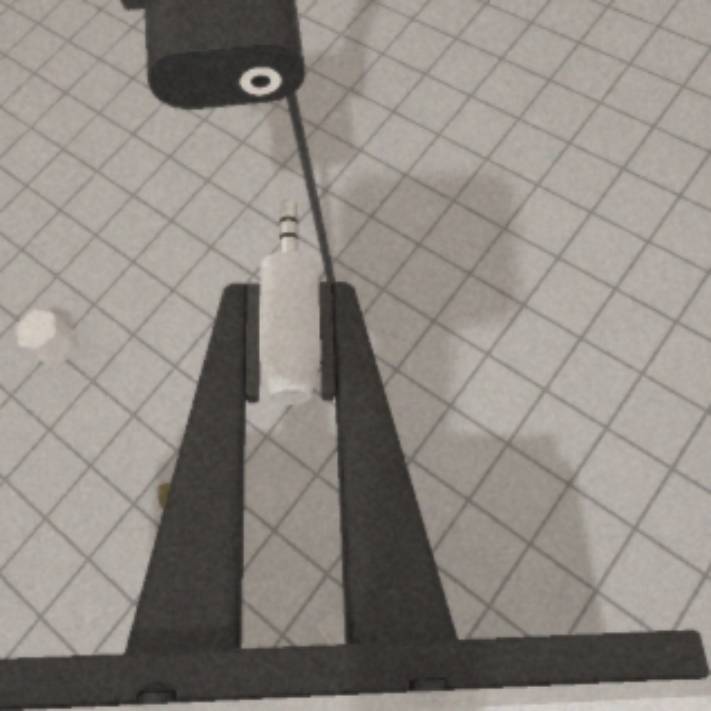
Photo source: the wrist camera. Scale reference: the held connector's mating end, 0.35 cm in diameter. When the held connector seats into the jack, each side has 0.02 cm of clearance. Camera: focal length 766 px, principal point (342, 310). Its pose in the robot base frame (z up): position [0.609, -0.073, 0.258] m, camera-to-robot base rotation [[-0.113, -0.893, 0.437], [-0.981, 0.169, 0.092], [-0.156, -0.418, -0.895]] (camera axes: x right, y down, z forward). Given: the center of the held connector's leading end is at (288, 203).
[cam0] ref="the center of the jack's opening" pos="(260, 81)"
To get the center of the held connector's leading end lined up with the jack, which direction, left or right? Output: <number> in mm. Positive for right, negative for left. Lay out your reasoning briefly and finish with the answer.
Tip at (288, 203), jack at (260, 81)
Gap along the axis ≈ 22.2 mm
Pushed straight in, it lands at (276, 105)
Its miss has a component of 13.5 px right
Scale that way ≈ 5.19 px/mm
Offset = 13.5 / 5.19 = 2.6 mm
Answer: -2.6
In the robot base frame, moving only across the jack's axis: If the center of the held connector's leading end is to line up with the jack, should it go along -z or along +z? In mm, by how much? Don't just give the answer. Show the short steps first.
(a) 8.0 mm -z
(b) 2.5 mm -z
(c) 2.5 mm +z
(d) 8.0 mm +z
Move right ≈ -2.6 mm, along [0.02, -0.99, -0.16]
Move to the far side ≈ -7.7 mm, along [0.07, 0.16, -0.98]
z: -2.6 × -0.16 + -7.7 × -0.98 = 8.0 mm
Answer: d
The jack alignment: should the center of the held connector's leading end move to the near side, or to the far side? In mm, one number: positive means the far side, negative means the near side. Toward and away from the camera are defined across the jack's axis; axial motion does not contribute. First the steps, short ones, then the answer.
Tip at (288, 203), jack at (260, 81)
Gap along the axis ≈ 22.2 mm
Pushed straight in, it lands at (276, 105)
Its miss has a component of 25.8 px to the far side
Scale that way ≈ 3.35 px/mm
Offset = 25.8 / 3.35 = 7.7 mm
Answer: -7.7
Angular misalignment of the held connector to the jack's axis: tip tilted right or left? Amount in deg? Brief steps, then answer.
Tip at (288, 203)
30 mm back along its center line: (290, 347)
If it were straight, that would be at (305, 353)
The difference has a component of 15.1 px left
At about 5.88 px/mm, that's 15.1 / 5.88 = 2.6 mm
Its back end leans asin(2.6 / 30) = 5° that way, so its tip points right
Answer: 5° right
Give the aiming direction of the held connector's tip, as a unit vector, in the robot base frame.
[1.00, -0.06, -0.05]
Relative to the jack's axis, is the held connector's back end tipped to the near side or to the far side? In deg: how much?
6° to the near side
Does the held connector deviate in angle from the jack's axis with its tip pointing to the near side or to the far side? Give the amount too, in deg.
6° to the far side
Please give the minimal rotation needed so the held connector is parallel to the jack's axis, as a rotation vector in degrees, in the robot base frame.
[0, -7, 4]
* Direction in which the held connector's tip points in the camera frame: [-0.04, -0.88, 0.47]
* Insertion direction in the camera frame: [-0.13, -0.92, 0.37]
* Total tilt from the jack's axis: 8°
